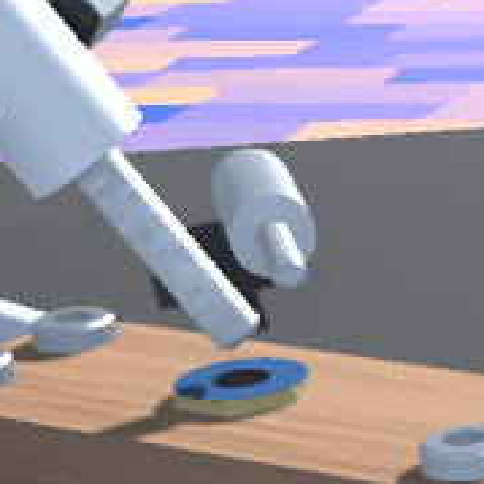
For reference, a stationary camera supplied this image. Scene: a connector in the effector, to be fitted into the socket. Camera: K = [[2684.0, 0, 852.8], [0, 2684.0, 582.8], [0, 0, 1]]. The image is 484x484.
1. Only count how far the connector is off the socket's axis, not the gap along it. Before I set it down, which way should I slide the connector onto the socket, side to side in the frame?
Left
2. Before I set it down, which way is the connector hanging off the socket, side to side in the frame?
Right
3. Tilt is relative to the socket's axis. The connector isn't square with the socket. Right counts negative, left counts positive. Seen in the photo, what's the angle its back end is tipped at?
31°
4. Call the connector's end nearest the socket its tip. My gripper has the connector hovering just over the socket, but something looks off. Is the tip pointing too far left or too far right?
Too far right.
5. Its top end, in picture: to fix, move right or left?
right
